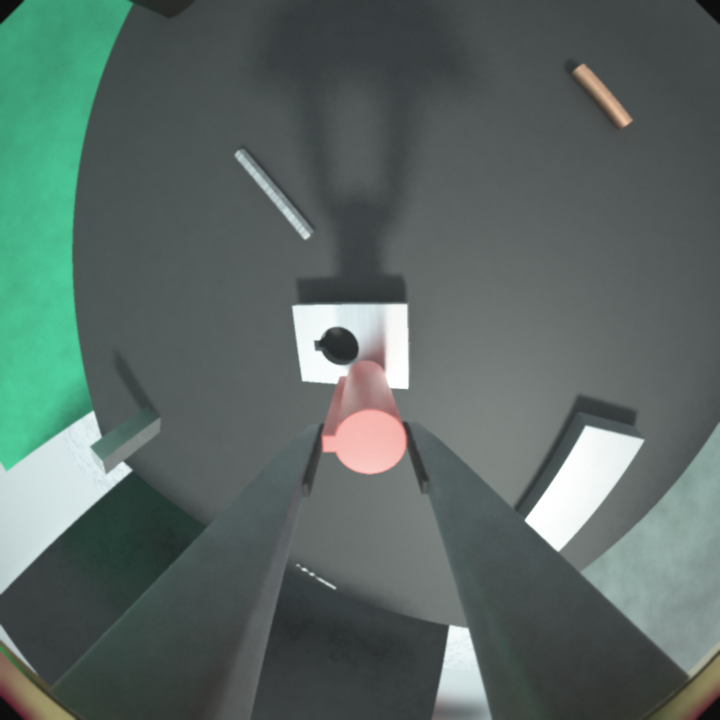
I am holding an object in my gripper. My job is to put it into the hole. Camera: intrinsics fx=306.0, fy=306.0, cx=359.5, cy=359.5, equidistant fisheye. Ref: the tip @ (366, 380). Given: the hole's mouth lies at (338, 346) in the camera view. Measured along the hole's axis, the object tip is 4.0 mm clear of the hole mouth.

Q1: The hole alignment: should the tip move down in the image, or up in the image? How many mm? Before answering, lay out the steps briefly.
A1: Tip at (366, 380), hole at (338, 346)
Gap along the axis ≈ 4.0 mm
Pushed straight in, it lands at (367, 377)
Its miss has a component of 27.4 px down in the image
Scale that way ≈ 1.55 px/mm
Offset = 27.4 / 1.55 = 17.7 mm
Answer: Up, 17.7 mm
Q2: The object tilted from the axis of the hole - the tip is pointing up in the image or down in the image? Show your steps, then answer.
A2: Tip at (366, 380)
50 mm back along its center line: (367, 407)
If it were straight, that would be at (337, 427)
The difference has a component of 21.0 px up in the image
At about 1.89 px/mm, that's 21.0 / 1.89 = 11.1 mm
Its rear end leans asin(11.1 / 50) = 13° that way, so its tip points down in the image
Answer: Down
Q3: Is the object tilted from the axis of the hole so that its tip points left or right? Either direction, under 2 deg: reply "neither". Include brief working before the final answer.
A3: Tip at (366, 380)
50 mm back along its center line: (367, 407)
If it were straight, that would be at (337, 427)
The difference has a component of 29.5 px right
At about 2.22 px/mm, that's 29.5 / 2.22 = 13.3 mm
Its rear end leans asin(13.3 / 50) = 15° that way, so its tip points left
Answer: Left
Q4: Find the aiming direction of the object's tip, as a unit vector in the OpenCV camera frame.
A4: [0.00, -0.17, 0.98]
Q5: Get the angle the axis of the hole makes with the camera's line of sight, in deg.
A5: 28 deg
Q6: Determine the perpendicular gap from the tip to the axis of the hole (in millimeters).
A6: 25.1 mm
